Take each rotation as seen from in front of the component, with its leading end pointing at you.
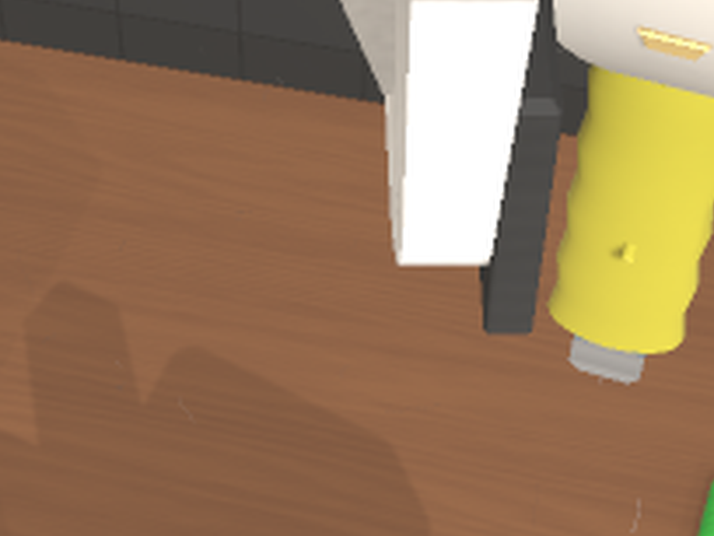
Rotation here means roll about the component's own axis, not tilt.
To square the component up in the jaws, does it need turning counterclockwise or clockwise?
Clockwise
